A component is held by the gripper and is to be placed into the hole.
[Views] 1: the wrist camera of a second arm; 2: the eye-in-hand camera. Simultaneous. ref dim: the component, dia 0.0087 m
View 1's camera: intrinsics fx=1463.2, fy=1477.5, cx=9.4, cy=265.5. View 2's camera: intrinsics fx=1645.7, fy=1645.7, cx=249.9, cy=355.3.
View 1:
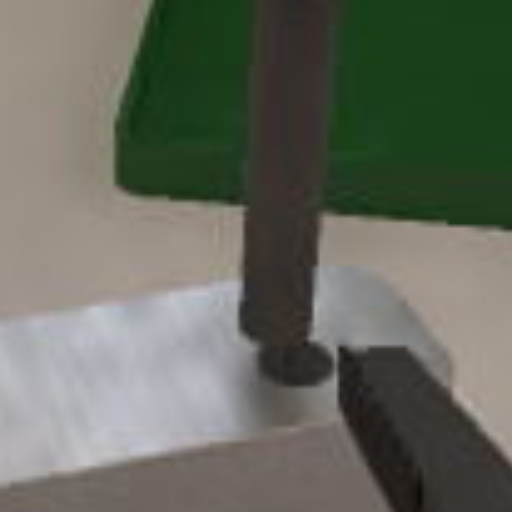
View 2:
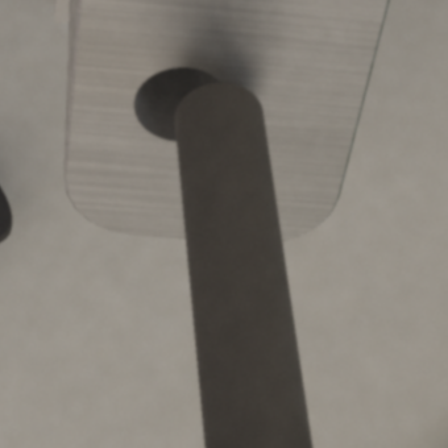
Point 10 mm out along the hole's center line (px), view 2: (184, 173)
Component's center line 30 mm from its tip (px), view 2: (246, 348)
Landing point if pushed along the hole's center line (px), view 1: (272, 347)
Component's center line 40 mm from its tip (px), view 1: (296, 13)
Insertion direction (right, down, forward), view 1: [0.03, 0.82, 0.57]
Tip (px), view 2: (219, 118)
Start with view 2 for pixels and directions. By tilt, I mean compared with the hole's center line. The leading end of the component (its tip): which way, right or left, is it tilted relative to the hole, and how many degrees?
Left, 2°
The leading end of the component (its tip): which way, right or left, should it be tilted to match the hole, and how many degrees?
Right, 2°
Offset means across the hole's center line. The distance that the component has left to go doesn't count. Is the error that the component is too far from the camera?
No
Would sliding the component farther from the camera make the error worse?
No
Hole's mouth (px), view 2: (181, 105)
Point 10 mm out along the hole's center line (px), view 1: (302, 294)
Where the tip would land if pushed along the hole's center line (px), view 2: (217, 96)
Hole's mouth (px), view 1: (295, 362)
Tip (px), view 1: (274, 326)
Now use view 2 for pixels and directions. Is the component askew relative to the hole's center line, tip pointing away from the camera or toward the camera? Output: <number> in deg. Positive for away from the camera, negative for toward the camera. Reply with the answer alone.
0
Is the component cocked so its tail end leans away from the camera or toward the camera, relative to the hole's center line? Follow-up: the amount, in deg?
0 deg
